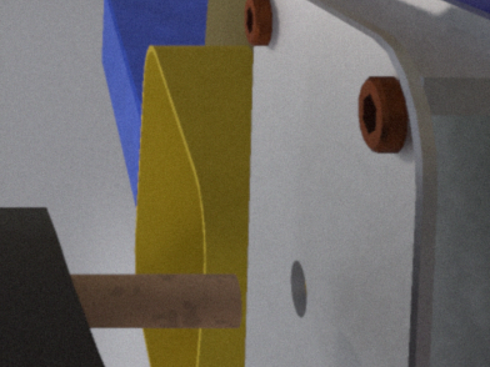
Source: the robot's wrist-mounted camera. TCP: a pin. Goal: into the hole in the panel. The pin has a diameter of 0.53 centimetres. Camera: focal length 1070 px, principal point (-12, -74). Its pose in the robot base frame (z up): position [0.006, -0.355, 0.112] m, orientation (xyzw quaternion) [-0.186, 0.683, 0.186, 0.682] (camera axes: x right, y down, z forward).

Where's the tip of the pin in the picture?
(235, 300)
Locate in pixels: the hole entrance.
(298, 288)
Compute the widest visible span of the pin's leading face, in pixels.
54 px
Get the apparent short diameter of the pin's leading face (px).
11 px
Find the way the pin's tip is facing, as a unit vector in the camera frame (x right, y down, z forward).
[1.00, 0.00, 0.00]
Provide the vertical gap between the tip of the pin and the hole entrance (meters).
0.0071 m
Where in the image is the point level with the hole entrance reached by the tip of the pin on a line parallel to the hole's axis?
(304, 300)
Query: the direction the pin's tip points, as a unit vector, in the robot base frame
[0.00, 0.00, -1.00]
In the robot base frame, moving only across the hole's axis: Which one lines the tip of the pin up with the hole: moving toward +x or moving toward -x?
+x
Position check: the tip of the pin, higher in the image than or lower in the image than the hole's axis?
Lower
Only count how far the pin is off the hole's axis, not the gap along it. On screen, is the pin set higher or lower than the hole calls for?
lower
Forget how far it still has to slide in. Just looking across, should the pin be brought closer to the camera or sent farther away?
farther away
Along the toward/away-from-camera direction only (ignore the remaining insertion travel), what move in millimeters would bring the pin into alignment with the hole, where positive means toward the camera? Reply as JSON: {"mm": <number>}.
{"mm": -1.8}
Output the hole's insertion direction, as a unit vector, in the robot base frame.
[0.00, 0.00, -1.00]
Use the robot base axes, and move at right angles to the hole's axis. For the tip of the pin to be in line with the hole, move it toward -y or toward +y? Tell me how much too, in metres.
+y, 0.0006 m
